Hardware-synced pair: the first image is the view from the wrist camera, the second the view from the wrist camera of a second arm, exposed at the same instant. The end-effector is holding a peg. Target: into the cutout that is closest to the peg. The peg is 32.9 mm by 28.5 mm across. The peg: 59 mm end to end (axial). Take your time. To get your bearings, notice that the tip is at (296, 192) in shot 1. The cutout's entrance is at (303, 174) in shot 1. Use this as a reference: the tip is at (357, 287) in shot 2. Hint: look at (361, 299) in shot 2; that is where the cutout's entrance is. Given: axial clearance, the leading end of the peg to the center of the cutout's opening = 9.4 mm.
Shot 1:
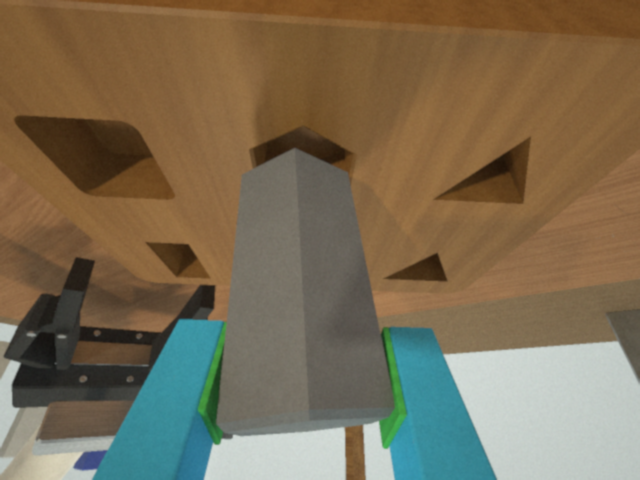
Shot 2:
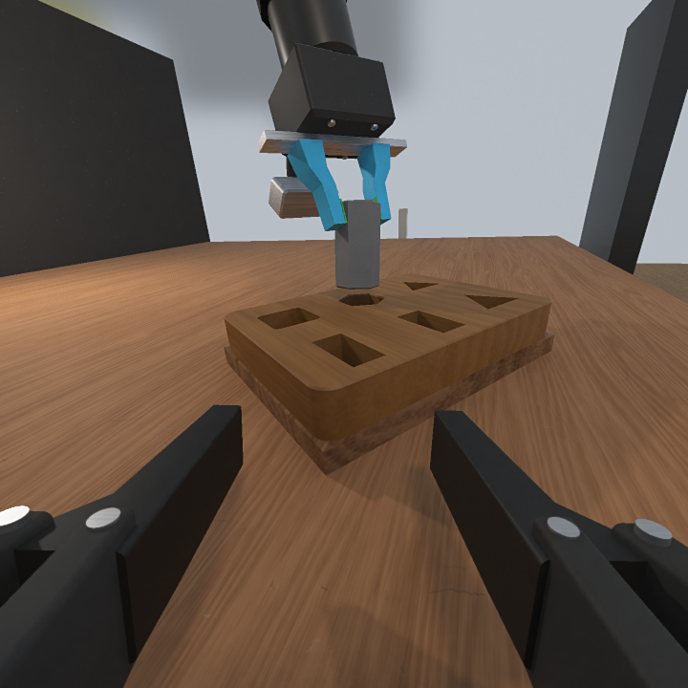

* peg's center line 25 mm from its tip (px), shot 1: (299, 265)
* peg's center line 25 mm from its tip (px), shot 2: (357, 252)
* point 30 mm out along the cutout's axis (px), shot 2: (360, 259)
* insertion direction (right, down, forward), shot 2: [0.05, 0.92, 0.39]
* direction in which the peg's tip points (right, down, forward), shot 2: [0.01, 0.96, 0.28]
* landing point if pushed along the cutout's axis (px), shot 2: (358, 299)
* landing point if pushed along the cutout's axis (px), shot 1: (297, 168)
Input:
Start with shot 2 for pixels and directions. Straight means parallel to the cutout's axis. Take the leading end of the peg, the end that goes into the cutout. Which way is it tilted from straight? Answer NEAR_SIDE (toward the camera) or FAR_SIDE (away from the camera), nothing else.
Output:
NEAR_SIDE
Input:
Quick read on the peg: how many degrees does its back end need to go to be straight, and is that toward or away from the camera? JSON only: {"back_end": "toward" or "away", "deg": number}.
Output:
{"back_end": "toward", "deg": 7}
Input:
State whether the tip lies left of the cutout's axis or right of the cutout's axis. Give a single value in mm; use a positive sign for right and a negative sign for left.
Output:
-3
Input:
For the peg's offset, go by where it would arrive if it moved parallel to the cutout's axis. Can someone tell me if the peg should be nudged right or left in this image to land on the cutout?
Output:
It should be nudged right.
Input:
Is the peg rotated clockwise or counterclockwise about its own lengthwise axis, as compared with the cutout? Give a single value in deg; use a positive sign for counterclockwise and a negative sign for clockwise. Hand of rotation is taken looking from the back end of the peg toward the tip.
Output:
0
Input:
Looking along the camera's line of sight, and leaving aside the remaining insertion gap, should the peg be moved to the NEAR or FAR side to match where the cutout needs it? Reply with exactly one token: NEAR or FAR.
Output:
NEAR
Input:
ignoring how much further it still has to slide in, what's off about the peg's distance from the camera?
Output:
it's too far
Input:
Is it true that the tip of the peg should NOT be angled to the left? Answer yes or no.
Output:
yes
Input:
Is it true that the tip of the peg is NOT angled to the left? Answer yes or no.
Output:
no
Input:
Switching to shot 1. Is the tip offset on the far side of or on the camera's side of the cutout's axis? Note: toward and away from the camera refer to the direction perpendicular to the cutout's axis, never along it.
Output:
camera's side
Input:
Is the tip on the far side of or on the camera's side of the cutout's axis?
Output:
camera's side
